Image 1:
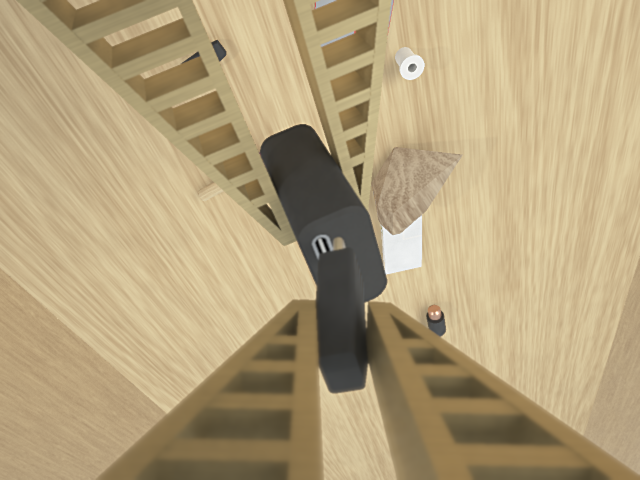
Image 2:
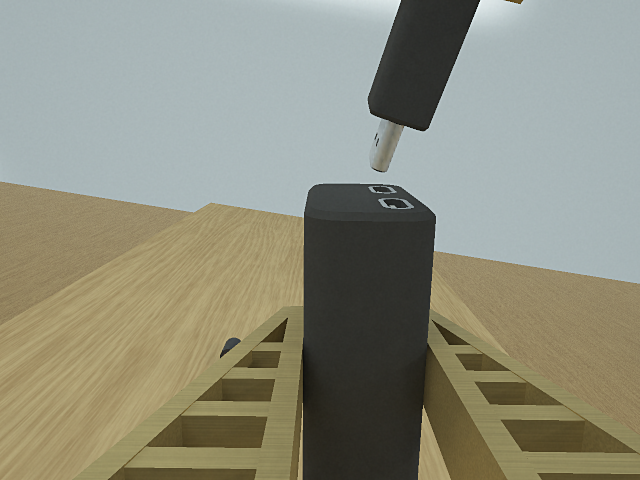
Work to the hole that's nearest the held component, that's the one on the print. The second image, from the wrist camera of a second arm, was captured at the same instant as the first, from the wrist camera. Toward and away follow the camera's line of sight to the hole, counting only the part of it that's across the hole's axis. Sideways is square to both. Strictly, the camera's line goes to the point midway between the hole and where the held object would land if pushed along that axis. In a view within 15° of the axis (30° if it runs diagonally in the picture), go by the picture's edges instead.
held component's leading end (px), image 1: (341, 251)
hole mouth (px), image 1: (323, 249)
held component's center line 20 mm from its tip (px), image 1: (341, 307)
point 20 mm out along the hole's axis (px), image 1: (351, 306)
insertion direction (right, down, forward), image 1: [-0.29, -0.61, 0.74]
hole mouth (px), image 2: (395, 203)
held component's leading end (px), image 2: (377, 164)
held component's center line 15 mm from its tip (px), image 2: (416, 56)
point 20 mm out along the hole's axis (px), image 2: (402, 64)
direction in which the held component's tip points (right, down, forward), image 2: [-0.30, 0.86, 0.41]
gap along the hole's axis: 6 mm
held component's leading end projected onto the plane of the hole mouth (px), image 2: (375, 206)
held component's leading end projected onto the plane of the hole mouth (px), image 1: (333, 235)
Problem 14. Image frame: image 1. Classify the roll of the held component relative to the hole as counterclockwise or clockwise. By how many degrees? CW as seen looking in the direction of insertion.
1° clockwise
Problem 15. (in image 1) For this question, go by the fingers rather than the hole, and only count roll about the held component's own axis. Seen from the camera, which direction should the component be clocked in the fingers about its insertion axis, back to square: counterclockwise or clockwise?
clockwise
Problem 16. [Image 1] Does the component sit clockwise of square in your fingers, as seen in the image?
No
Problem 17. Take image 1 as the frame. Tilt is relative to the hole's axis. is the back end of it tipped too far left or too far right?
left
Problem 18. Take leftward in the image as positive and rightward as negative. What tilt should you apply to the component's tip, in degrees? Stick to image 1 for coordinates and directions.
16°
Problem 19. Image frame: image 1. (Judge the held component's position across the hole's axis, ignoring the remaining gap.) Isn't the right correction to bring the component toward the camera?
No
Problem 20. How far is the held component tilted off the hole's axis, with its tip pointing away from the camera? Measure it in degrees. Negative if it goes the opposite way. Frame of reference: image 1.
13
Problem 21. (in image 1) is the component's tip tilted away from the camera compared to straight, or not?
yes
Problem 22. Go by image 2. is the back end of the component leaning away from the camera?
no
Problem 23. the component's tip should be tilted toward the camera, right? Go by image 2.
yes
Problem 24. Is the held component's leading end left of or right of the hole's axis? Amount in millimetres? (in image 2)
3 mm left
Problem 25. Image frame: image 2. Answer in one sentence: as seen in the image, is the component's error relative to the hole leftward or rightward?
Its error is leftward.
